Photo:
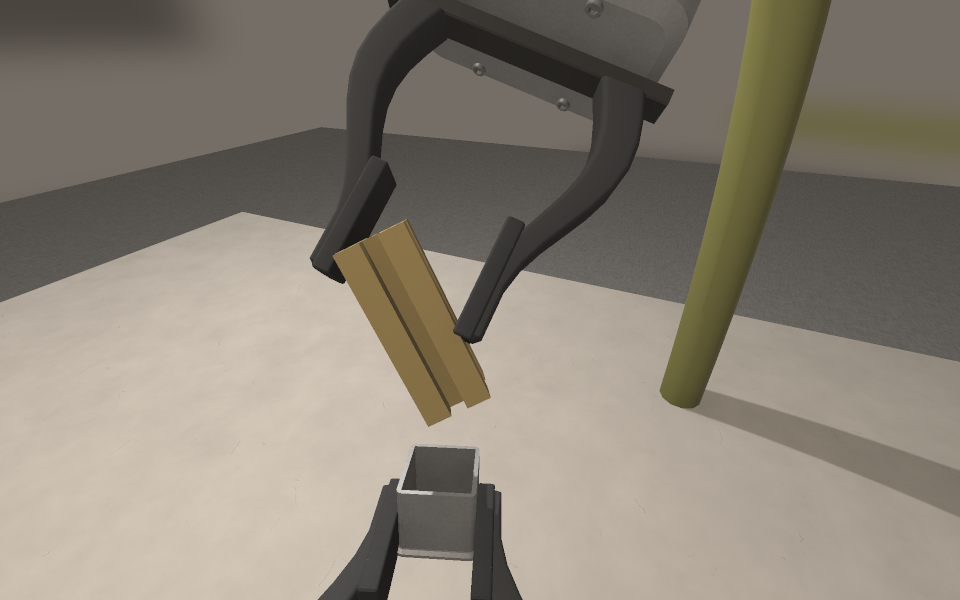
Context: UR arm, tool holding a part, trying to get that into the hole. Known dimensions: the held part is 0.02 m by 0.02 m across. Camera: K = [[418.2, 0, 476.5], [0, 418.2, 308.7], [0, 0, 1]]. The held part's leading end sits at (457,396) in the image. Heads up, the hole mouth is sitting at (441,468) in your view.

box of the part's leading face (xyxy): [428, 370, 490, 427]
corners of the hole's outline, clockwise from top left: (415,446), (475,449), (471,493), (401,489)
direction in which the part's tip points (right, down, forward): [0.41, 0.87, 0.27]
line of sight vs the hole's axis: 51.2 deg
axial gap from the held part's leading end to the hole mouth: 24 mm
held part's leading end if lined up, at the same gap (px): (440,401)
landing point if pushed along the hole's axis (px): (457,462)
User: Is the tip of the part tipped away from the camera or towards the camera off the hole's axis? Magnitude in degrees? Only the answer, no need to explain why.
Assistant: 2.7 deg towards
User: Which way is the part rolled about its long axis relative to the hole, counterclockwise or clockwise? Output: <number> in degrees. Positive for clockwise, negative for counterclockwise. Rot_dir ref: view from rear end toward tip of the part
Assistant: -9.9
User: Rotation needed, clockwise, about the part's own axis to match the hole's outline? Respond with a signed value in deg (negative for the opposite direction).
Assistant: 9.9
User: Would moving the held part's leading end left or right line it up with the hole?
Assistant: left
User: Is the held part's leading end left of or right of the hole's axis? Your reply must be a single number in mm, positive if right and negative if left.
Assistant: 5
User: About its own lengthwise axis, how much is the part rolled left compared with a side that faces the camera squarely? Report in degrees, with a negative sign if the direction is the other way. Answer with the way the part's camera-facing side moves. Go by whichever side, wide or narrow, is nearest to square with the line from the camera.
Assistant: 9.0
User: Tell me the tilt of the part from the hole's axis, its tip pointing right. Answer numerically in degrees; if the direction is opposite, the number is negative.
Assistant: 25.4
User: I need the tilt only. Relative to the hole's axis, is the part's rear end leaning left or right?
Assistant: left
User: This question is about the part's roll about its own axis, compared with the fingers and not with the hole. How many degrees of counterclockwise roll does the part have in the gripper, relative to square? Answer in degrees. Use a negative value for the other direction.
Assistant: 22.0
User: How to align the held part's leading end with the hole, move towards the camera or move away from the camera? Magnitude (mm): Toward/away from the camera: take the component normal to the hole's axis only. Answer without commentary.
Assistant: 3 mm towards
